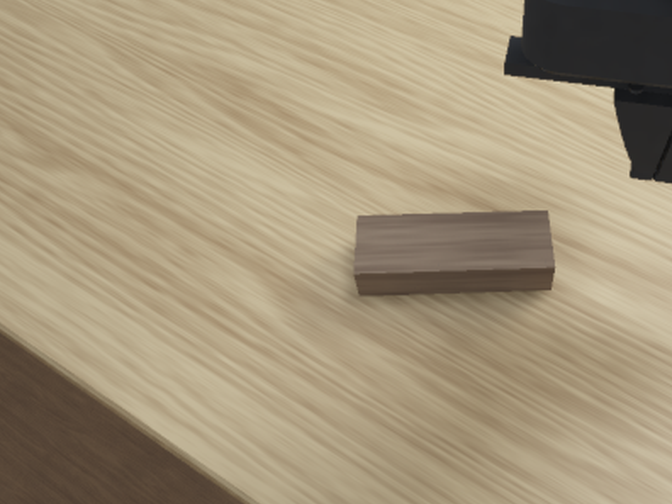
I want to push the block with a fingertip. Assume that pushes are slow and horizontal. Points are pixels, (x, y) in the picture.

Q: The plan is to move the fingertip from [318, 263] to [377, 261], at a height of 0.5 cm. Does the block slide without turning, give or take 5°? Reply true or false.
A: true
